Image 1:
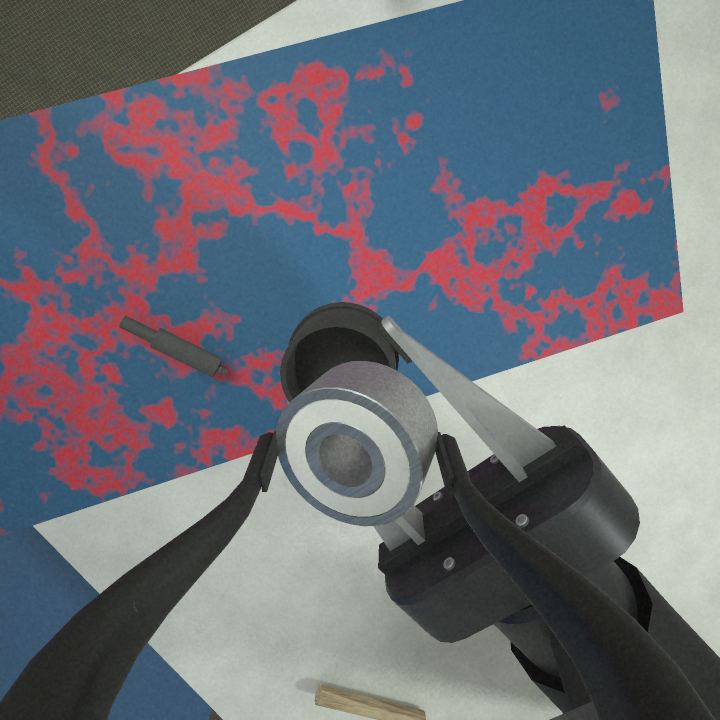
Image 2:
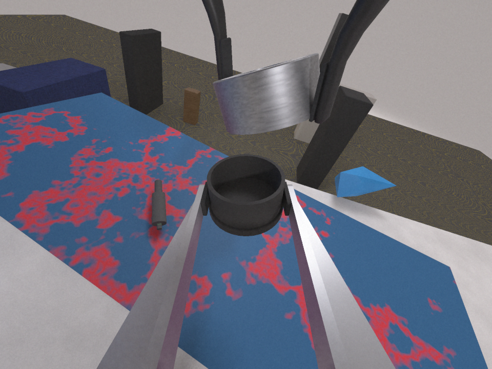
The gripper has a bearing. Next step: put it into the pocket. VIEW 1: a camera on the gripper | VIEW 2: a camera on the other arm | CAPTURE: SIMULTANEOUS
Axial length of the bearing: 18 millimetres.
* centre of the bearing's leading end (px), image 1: [369, 425]
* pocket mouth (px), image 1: [338, 378]
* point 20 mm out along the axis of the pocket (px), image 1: [332, 403]
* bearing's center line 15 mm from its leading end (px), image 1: [348, 455]
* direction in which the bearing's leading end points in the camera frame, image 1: [0.36, -0.34, 0.87]
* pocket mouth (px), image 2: [245, 175]
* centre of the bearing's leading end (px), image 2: [271, 117]
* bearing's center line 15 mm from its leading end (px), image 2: [264, 76]
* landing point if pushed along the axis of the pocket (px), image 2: [265, 184]
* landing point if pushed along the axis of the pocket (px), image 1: [372, 374]
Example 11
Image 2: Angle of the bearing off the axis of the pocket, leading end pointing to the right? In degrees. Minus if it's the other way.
15
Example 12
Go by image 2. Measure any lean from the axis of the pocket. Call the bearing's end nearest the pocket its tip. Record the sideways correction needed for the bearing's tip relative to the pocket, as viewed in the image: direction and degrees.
Left, 15°
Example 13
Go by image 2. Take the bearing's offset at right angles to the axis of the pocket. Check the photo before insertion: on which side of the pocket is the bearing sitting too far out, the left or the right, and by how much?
The right, 10.8 mm
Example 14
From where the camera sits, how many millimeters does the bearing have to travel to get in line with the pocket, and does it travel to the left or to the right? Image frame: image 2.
10.8 mm, to the left
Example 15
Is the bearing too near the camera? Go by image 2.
Yes
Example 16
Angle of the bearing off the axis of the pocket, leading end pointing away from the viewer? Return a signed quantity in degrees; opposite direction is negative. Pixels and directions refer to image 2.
-12
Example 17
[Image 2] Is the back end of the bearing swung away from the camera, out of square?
Yes
